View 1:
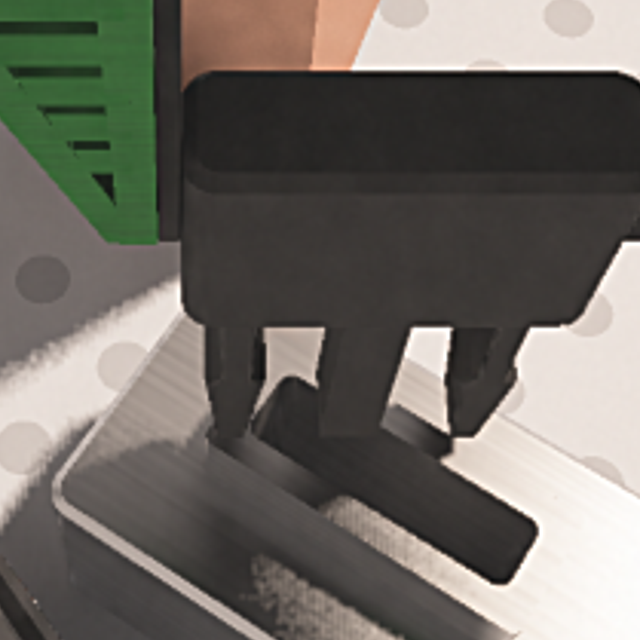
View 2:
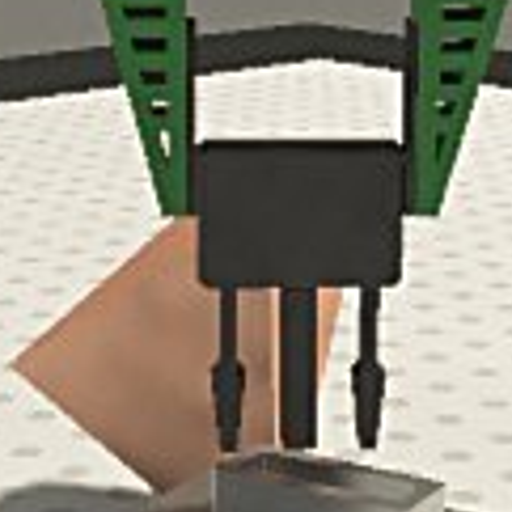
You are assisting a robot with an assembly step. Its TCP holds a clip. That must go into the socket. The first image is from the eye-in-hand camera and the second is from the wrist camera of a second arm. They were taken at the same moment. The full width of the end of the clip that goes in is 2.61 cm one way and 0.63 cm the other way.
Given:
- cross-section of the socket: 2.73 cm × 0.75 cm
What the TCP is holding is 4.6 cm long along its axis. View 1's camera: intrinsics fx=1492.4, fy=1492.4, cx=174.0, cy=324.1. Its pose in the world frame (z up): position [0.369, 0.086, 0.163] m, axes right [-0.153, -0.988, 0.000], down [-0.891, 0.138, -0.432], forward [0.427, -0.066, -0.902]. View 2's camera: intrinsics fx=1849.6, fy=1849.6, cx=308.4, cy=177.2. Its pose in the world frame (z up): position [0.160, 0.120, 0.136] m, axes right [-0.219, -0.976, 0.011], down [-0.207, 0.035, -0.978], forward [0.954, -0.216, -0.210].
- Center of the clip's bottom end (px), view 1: (345, 405)
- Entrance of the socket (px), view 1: (392, 477)
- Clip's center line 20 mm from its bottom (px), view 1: (371, 307)
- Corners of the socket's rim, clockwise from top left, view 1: (287, 369), (545, 525), (505, 593), (244, 430)
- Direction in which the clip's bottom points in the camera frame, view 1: [0.00, 0.43, 0.90]
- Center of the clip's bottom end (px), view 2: (297, 443)
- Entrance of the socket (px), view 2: (328, 475)
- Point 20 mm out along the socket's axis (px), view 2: (330, 345)
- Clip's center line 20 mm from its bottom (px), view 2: (298, 316)
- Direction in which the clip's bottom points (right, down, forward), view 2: [-0.01, 0.98, 0.21]
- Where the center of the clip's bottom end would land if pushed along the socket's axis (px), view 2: (297, 461)
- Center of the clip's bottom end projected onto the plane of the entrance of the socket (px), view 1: (342, 416)
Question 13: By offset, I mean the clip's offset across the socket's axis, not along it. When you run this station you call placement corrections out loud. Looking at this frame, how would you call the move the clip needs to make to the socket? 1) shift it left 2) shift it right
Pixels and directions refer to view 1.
2
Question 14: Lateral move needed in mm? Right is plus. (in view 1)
6.0 mm
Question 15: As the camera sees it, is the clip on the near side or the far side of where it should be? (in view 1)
the far side
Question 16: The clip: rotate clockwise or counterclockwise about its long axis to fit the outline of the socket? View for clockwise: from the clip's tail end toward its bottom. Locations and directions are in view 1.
Clockwise
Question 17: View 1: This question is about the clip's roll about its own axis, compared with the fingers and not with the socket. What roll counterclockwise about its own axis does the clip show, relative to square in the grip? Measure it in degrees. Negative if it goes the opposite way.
0
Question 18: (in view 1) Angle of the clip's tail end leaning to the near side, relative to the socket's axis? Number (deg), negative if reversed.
0
